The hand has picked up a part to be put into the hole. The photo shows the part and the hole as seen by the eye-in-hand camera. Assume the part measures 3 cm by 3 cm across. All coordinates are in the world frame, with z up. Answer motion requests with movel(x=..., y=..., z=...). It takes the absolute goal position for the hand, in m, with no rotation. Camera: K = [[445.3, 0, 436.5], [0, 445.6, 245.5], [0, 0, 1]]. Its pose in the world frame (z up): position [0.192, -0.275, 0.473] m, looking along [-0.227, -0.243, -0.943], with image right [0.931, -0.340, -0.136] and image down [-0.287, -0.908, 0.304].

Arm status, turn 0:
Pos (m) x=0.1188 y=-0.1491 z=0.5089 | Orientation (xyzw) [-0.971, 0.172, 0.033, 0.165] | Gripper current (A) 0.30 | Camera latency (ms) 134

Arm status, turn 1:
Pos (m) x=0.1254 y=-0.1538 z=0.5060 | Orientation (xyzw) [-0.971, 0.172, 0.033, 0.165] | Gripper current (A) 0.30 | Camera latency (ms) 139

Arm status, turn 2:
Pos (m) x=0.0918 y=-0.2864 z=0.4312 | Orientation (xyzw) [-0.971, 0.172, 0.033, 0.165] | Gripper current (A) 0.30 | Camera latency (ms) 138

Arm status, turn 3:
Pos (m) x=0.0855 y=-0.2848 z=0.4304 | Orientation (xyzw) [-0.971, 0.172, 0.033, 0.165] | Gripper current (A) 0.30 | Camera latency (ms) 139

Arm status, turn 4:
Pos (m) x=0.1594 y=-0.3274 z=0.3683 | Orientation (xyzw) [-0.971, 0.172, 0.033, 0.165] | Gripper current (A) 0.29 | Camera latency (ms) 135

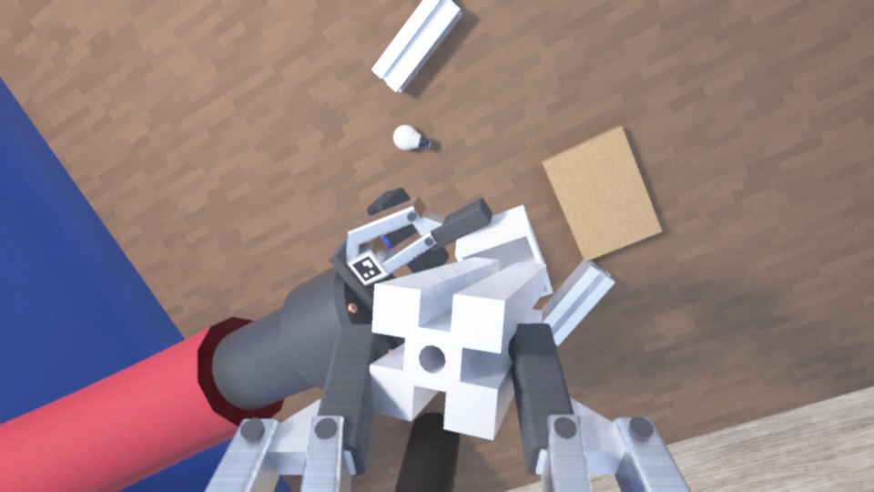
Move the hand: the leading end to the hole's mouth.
movel(x=0.1593, y=-0.3259, z=0.3468)
